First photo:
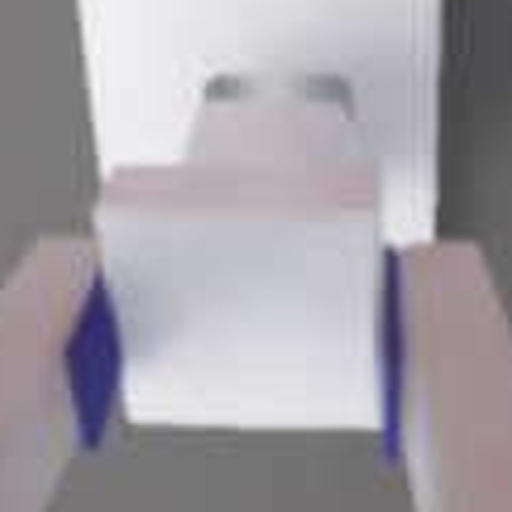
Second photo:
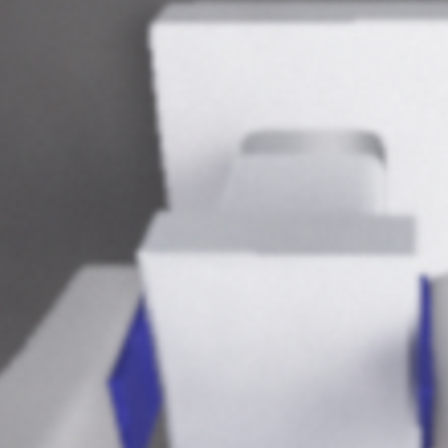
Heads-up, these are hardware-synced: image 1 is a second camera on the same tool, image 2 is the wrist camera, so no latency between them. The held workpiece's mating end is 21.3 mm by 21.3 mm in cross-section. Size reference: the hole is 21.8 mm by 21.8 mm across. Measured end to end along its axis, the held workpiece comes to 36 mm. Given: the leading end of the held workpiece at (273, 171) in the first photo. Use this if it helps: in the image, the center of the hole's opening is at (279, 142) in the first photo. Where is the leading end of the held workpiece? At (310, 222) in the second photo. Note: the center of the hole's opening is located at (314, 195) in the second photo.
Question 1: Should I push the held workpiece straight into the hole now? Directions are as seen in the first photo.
Yes. It's lined up and straight, so guide it straight in.
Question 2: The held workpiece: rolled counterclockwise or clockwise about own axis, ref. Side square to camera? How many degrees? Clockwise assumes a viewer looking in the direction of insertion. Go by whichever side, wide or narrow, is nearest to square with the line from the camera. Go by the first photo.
12° counterclockwise
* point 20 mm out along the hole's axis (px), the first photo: (266, 215)
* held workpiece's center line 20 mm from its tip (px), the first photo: (258, 252)
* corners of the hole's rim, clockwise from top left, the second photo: (238, 129), (386, 129), (387, 257), (248, 256)
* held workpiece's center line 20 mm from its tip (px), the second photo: (296, 298)
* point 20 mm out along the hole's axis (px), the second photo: (302, 263)
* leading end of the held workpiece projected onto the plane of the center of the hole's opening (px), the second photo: (315, 195)
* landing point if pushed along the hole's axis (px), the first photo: (278, 142)
